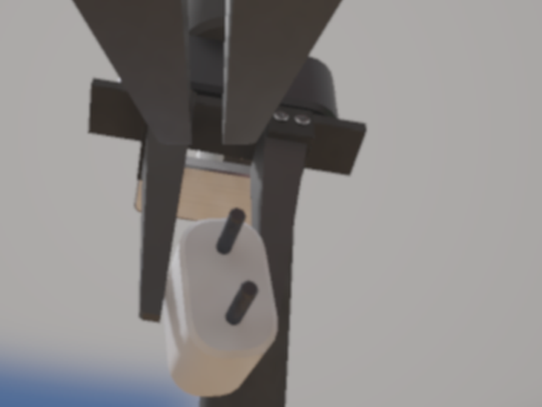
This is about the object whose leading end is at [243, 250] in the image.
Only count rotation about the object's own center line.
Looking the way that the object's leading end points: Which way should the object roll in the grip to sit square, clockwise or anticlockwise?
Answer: Anticlockwise
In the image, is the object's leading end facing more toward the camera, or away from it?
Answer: Toward
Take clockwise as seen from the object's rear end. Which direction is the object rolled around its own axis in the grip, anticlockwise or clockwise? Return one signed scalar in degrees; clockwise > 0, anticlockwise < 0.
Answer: 13.4
